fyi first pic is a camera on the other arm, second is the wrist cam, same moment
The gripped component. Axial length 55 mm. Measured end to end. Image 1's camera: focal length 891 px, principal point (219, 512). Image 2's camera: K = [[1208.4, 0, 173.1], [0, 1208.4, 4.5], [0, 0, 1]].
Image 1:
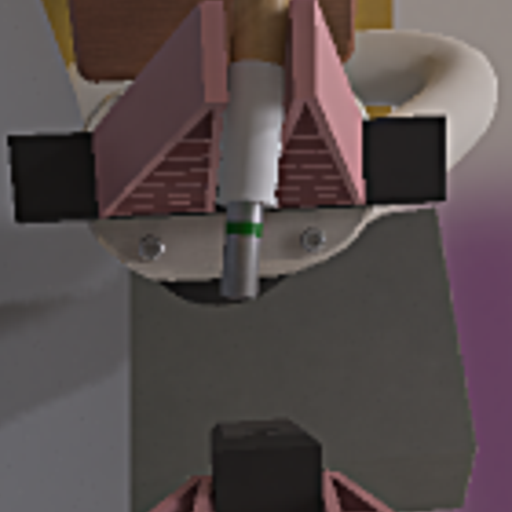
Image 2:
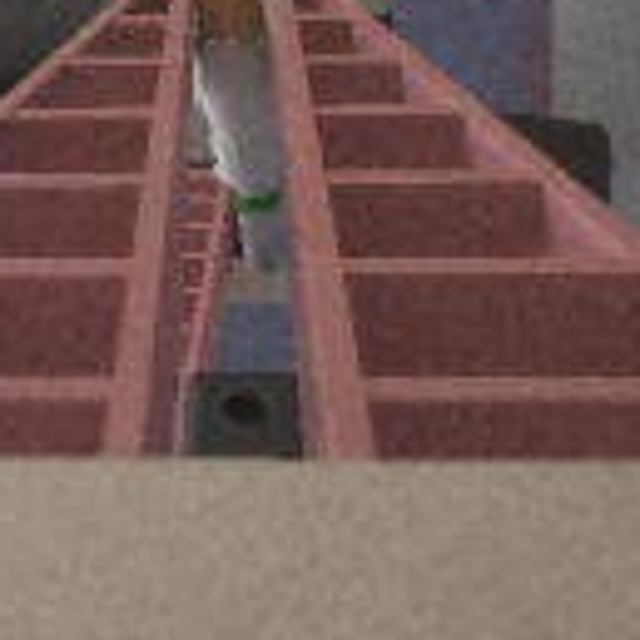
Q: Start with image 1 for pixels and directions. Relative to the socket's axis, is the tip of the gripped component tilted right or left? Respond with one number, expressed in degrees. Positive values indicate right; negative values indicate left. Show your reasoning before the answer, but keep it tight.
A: Tip at (238, 297)
30 mm back along its center line: (259, 31)
If it were straight, that would be at (226, 31)
The difference has a component of 33.3 px right
At about 8.66 px/mm, that's 33.3 / 8.66 = 3.8 mm
Its tail end leans asin(3.8 / 30) = 7° that way, so its tip points left
=> -7
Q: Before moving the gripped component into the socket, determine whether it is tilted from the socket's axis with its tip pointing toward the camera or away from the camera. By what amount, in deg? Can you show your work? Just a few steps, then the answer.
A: If it were straight, the gripped component would be seen about 93° from end-on
It's seen about 93° from end-on
Its tail end leans 93 - 93 = 0°
=> 0°
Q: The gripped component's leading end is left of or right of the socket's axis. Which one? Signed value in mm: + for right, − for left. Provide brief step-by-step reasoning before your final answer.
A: Tip at (238, 297), socket at (261, 430)
Gap along the axis ≈ 16.6 mm
Pushed straight in, it lands at (244, 433)
Its miss has a component of 16.7 px left
Scale that way ≈ 7.92 px/mm
Offset = 16.7 / 7.92 = 2.1 mm
=> -2.1
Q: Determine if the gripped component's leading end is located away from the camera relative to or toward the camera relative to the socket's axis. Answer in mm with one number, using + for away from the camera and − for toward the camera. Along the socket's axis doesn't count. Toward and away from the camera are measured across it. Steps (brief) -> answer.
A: Image 1: tip at (238, 297), socket at (261, 430)
Image 2: tip at (267, 260), socket at (246, 407)
Let g be the gap along the axis, d the offset away from image 1's camera, and s the offset to the right in image 1
s ≈ -2.1 mm
In image 1 it looks 16.3 mm out along the axis: 1.0 g + 0.09 d = 16.3
In image 2 it looks 14.2 mm out along the axis: 0.77 g - 0.64 d + 0.03 s = 14.2
Solving: g = 16.5 mm, d = -2.4 mm
=> -2.4
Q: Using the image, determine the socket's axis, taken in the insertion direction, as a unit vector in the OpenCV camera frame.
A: [0.05, 0.98, 0.18]
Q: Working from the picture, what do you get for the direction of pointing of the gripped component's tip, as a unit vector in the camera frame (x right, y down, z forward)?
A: [-0.08, 0.98, 0.18]
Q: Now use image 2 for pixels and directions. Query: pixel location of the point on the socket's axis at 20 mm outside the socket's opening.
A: (245, 245)
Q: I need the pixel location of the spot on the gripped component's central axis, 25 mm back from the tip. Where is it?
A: (232, 38)
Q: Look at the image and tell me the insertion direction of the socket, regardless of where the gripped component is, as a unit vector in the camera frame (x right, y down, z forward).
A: [0.03, 0.93, 0.37]
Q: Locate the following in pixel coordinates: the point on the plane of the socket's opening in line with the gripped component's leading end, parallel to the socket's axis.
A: (267, 392)
